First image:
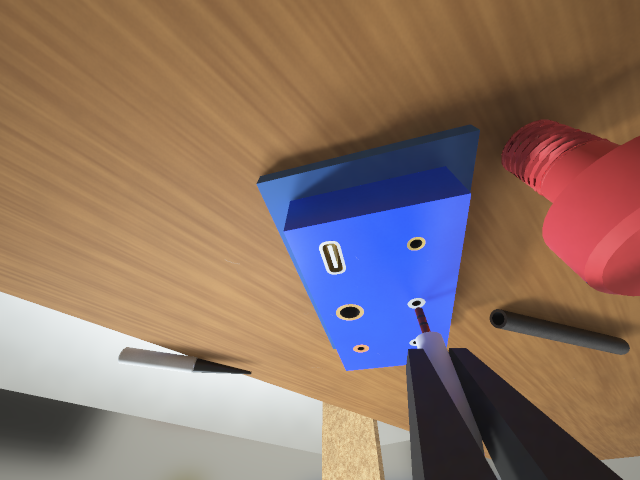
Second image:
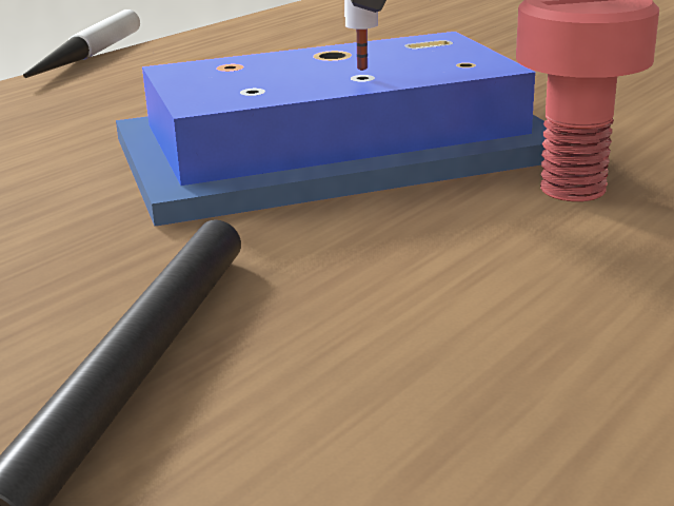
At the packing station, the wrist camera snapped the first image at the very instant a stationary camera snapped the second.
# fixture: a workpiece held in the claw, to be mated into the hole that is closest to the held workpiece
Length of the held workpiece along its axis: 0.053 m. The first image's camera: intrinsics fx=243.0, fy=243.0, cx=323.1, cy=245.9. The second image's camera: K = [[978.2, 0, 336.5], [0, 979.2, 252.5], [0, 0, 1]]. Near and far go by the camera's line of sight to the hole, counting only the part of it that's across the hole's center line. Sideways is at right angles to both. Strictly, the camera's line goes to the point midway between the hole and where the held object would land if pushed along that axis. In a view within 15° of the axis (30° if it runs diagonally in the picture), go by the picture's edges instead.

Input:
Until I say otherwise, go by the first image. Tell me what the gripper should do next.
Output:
It's lined up and straight, so slide it straight in.

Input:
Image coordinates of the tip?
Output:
[418, 308]

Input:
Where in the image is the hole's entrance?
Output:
[416, 303]

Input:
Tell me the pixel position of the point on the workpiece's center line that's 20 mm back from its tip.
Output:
[433, 353]

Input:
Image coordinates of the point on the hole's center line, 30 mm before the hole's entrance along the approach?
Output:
[440, 372]

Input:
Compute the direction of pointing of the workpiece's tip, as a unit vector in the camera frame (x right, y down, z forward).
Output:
[0.01, -0.65, 0.76]

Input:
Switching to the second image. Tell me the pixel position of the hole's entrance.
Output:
[362, 78]

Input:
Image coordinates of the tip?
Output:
[362, 69]

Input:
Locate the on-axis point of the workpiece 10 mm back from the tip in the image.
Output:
[361, 38]

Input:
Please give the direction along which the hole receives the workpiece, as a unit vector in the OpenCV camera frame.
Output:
[0.03, 0.90, 0.44]

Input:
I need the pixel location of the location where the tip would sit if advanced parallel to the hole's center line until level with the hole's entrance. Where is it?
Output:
[362, 78]

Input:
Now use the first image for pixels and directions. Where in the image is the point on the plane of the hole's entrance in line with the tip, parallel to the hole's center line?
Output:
[416, 303]
